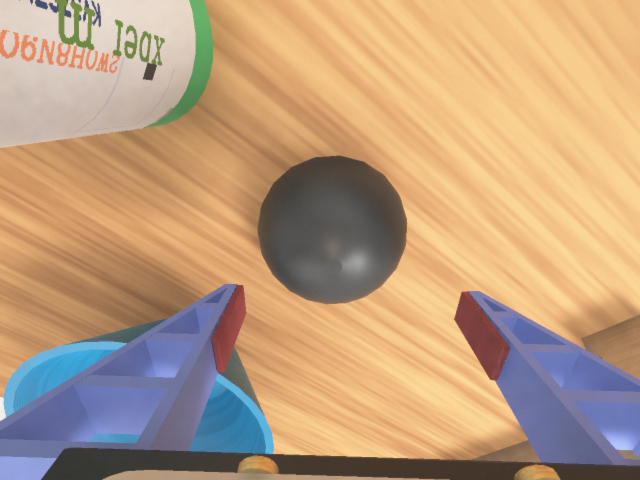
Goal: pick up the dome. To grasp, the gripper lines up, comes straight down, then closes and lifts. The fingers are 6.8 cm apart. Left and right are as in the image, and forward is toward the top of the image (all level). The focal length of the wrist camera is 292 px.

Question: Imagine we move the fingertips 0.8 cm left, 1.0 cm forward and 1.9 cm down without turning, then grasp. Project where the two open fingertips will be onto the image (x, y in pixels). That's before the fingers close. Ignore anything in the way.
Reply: (233, 244) and (419, 249)

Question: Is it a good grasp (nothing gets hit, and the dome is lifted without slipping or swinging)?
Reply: No

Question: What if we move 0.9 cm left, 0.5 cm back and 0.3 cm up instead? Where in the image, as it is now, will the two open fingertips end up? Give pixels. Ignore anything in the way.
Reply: (217, 316) and (430, 322)

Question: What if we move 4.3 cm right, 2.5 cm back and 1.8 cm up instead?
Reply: (380, 403) and (608, 410)
